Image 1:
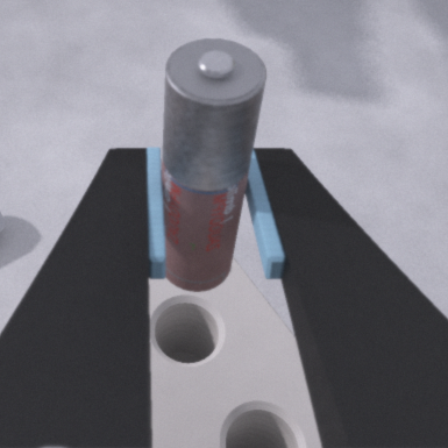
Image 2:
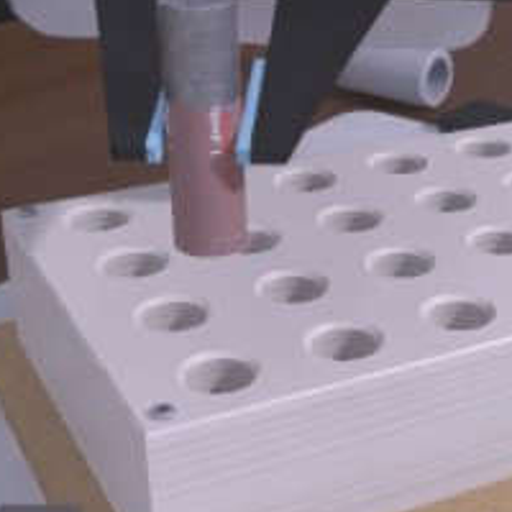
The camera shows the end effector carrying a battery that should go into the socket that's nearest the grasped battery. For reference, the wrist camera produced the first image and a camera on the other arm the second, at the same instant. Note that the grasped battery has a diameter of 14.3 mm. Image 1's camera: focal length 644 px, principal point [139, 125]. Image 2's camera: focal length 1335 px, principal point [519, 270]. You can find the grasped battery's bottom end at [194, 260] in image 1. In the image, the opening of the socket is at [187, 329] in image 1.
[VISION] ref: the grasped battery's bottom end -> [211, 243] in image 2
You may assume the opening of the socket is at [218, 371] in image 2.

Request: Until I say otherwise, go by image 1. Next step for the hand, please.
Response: It's lined up and straight, so guide it straight in.

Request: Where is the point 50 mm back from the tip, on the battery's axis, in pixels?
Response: [216, 67]

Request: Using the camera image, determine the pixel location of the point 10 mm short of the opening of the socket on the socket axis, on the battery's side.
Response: [189, 308]

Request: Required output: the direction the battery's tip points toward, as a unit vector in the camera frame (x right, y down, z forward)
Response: [0.00, 0.69, 0.72]

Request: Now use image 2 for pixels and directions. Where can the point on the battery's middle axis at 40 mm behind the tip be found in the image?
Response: [199, 49]

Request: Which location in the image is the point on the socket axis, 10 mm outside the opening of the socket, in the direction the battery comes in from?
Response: [216, 329]

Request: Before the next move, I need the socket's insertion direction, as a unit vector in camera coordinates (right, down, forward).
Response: [-0.05, 0.89, 0.45]

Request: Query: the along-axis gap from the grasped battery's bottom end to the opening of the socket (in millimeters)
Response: 29.6 mm

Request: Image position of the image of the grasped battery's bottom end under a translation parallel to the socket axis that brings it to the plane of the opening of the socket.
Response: [219, 370]

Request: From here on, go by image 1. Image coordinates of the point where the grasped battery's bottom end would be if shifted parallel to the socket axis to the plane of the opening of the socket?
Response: [186, 330]
